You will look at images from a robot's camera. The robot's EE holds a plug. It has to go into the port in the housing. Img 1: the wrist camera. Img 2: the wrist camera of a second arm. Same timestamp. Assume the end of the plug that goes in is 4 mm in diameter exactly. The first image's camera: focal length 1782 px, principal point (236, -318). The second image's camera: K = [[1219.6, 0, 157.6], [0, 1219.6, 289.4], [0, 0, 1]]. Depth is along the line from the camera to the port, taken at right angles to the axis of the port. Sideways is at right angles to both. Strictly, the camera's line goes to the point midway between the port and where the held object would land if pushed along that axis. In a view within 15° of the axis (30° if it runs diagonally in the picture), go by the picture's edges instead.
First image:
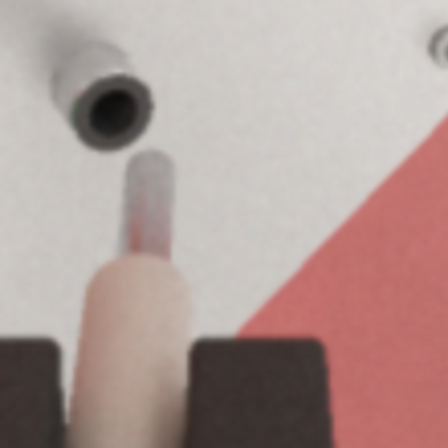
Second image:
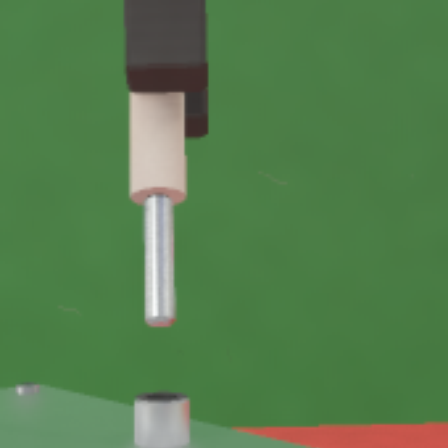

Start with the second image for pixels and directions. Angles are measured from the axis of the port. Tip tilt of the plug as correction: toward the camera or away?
As correction, the tip should be tilted 21° away from the camera.
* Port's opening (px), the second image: (161, 396)
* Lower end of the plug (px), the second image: (160, 324)
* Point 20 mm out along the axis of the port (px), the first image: (195, 233)
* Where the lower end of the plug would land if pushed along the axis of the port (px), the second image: (161, 396)
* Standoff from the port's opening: 9.7 mm
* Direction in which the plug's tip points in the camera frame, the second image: [0.01, 0.96, -0.27]
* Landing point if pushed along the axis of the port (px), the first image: (114, 113)
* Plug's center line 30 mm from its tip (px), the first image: (128, 416)
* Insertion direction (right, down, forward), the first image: [-0.36, -0.22, 0.91]
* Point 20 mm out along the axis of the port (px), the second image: (159, 247)
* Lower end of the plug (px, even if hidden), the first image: (151, 168)
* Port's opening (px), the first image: (113, 113)
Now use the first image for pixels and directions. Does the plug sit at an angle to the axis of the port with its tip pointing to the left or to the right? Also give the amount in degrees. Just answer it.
Right, 19 deg
